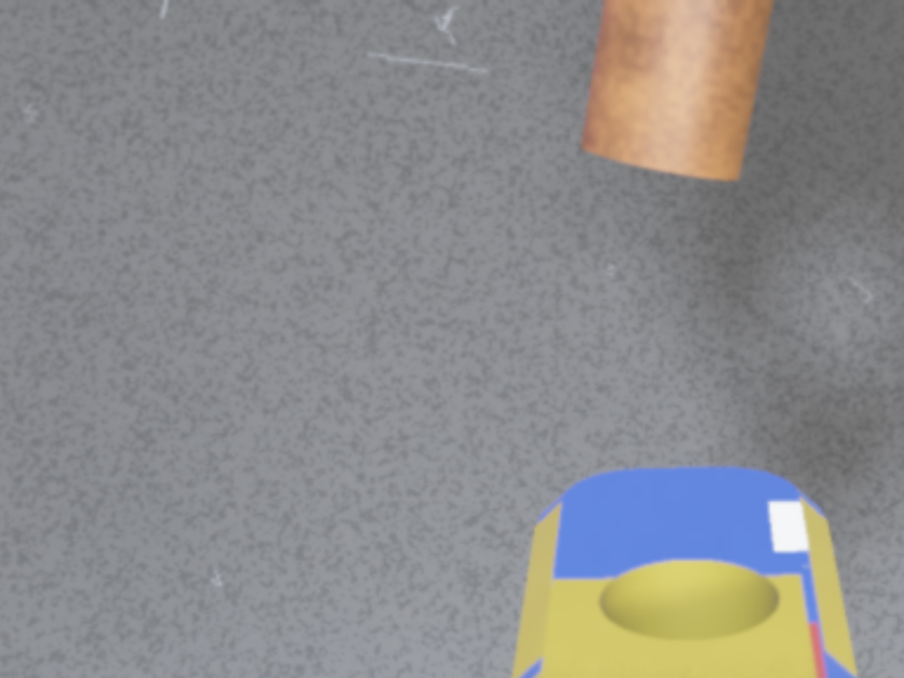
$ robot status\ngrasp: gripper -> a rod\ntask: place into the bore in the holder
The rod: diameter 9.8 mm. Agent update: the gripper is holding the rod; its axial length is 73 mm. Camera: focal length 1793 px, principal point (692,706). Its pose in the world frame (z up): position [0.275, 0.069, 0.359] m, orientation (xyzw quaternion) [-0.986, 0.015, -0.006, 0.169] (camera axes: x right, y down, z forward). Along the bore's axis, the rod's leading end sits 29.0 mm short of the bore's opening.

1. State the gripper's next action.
Tilt the rod's rear end 12° left and 8° to the near side, pivoting on its tip. Move the rod 0.13 cm right and 0.13 cm to the near side. Then guide it straight in.
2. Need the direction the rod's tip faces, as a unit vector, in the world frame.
[-0.21, -0.73, -0.65]
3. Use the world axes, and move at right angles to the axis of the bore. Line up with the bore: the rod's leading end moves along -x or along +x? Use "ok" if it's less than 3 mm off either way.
ok
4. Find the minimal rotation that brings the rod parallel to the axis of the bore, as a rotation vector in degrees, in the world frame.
[8, -9, 8]
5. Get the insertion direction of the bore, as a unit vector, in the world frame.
[0.00, -0.65, -0.76]
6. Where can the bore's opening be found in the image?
(689,598)
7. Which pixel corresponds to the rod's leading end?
(660,162)
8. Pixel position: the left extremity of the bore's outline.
(599,600)
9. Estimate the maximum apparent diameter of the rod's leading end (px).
160 px
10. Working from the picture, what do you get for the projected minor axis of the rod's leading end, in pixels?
15 px
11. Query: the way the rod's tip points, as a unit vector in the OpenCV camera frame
[-0.19, 0.91, 0.37]
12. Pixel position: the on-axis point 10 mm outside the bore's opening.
(687,461)
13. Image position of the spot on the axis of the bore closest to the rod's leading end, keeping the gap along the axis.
(681,166)
